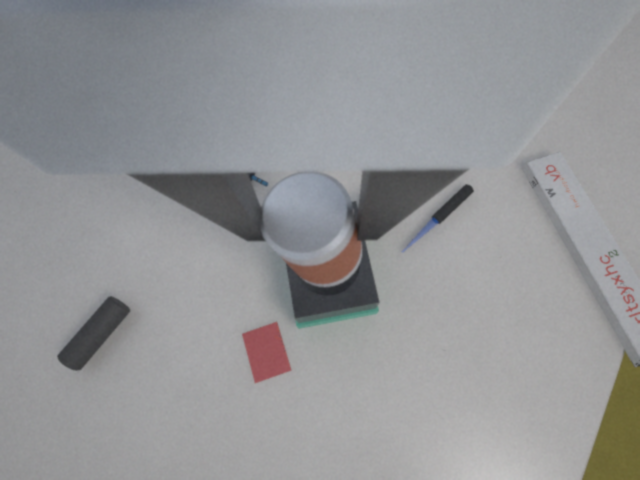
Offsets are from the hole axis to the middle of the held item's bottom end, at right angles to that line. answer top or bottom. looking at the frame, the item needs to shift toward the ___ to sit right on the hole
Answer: top
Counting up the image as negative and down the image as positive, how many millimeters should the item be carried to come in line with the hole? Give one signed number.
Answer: -5 mm
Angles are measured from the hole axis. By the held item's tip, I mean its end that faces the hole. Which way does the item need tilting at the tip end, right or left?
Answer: Left
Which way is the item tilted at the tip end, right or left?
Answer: Right
